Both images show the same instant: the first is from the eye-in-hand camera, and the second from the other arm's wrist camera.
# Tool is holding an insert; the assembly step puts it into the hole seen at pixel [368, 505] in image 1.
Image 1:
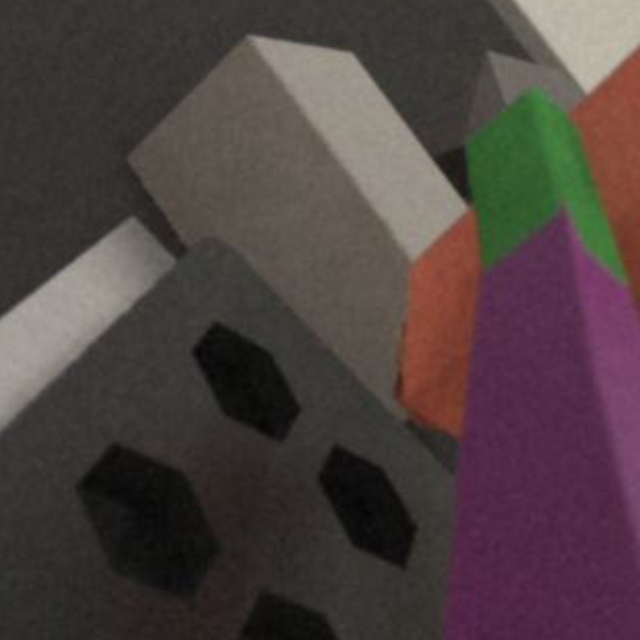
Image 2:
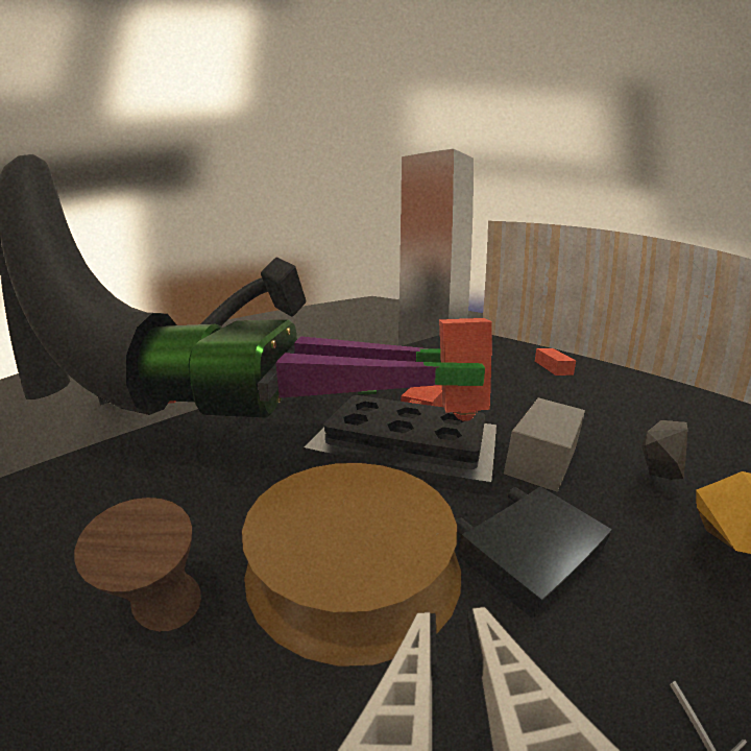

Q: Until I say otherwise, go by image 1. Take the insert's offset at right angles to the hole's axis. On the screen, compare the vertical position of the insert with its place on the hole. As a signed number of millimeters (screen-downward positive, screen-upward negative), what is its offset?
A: -7.4 mm
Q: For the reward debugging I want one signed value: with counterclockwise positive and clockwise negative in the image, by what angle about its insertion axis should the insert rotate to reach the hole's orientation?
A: -17°
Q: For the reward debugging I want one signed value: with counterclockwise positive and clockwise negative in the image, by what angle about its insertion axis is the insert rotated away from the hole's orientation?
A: 17°
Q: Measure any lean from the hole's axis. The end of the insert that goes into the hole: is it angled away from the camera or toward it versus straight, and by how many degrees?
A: Away from the camera, 6°
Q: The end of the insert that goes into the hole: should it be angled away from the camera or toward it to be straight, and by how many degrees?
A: Toward the camera, 6°
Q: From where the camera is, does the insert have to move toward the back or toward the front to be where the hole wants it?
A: front
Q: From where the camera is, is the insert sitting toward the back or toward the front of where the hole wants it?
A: back
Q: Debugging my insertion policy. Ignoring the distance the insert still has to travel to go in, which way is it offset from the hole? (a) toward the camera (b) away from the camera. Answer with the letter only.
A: b
